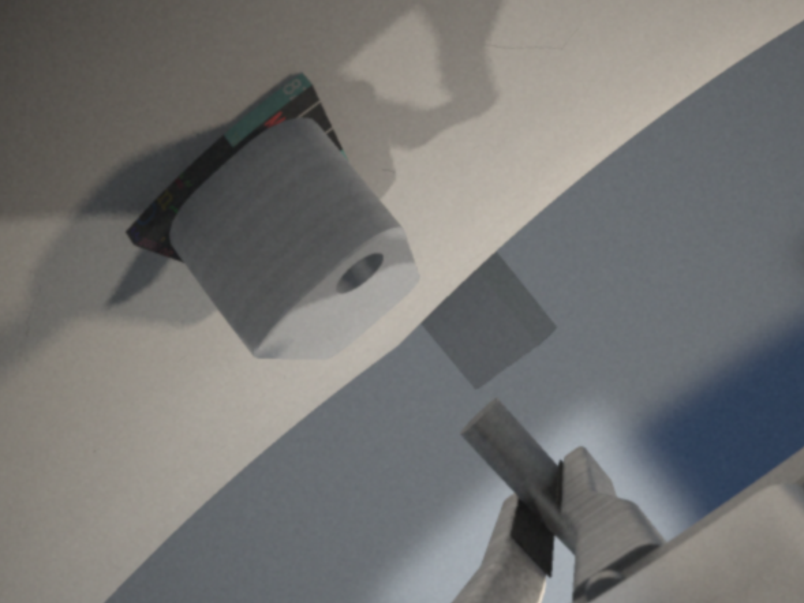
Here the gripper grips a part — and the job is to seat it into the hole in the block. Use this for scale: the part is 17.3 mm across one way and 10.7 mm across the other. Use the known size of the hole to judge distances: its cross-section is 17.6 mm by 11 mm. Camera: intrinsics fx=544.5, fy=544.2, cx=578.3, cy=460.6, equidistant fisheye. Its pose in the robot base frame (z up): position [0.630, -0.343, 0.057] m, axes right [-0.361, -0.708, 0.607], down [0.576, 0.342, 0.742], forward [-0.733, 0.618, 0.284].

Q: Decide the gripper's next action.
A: Tilt the part's rear end 2° left, pivoting on its tip. Roll it 16° clockwise, as seen from its rear end. Move the part 17.4 mm to the near side. Then push it straight in.

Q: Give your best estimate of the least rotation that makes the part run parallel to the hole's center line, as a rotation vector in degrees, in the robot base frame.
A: [-3, 0, 0]

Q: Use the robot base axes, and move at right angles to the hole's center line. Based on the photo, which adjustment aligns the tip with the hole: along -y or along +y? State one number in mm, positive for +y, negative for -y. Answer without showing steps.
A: -12.2

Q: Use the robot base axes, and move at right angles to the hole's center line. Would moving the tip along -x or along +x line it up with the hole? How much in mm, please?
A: +x, 12.4 mm

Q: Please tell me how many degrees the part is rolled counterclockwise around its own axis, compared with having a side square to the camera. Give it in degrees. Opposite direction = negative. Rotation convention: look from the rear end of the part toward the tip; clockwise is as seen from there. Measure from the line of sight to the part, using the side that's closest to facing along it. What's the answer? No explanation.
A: 18

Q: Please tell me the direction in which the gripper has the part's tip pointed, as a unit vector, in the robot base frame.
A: [0.00, 0.05, -1.00]
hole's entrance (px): (360, 273)
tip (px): (478, 415)
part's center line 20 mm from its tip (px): (538, 480)
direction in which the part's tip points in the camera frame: [-0.64, -0.72, -0.25]
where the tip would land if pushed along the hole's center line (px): (372, 287)
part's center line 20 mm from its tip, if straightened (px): (535, 482)
